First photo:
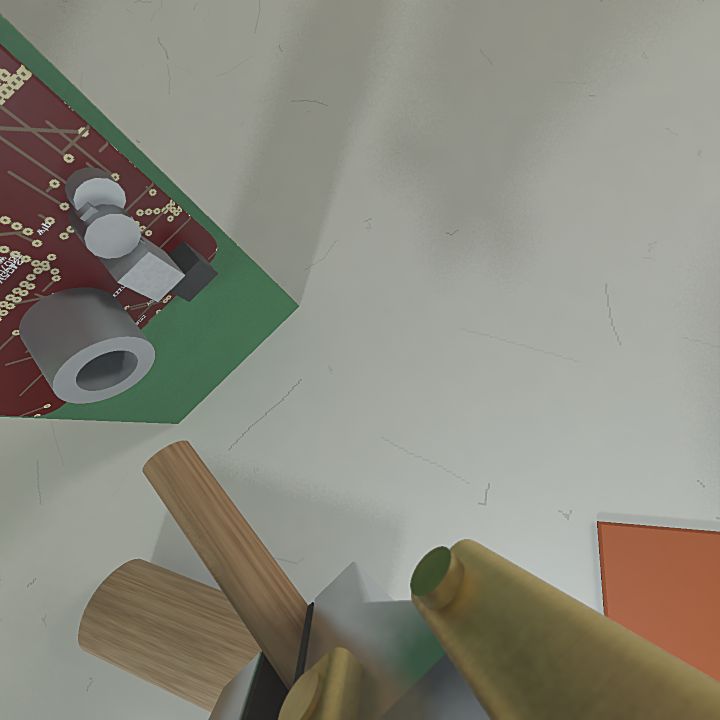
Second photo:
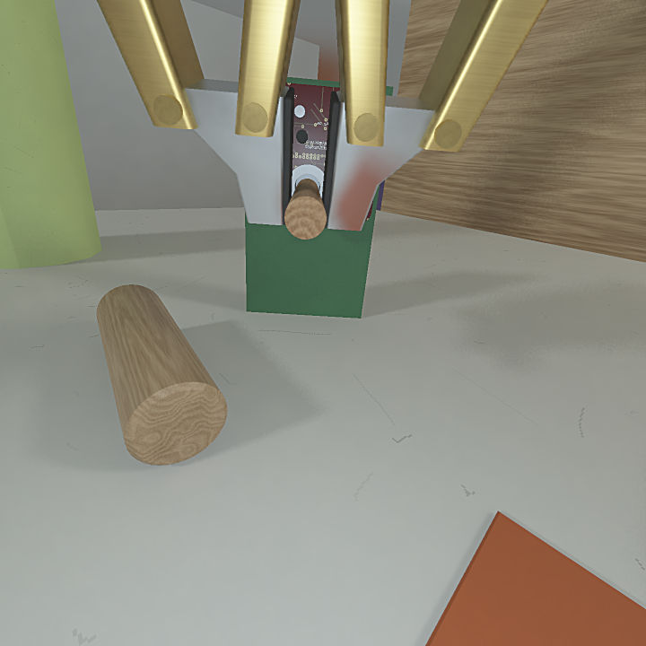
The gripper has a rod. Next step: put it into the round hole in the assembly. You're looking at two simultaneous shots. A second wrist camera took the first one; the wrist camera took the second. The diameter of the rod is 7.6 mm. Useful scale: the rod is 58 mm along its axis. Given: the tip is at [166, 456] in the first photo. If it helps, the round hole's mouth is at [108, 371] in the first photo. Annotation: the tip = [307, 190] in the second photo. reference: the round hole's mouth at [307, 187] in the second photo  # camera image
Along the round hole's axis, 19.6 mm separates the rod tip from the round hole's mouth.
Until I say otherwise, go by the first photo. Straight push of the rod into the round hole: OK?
Yes. It's lined up and straight, so push it straight in.
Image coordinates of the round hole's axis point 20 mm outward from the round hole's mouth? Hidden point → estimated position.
[169, 458]
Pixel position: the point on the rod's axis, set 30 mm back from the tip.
[283, 623]
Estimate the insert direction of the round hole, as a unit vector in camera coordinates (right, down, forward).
[-0.67, -0.69, 0.28]
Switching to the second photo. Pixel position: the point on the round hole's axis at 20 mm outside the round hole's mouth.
[307, 191]
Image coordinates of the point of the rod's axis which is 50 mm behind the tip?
[305, 212]
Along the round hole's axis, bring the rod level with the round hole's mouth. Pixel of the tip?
[307, 186]
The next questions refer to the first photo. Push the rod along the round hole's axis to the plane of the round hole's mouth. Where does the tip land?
[107, 370]
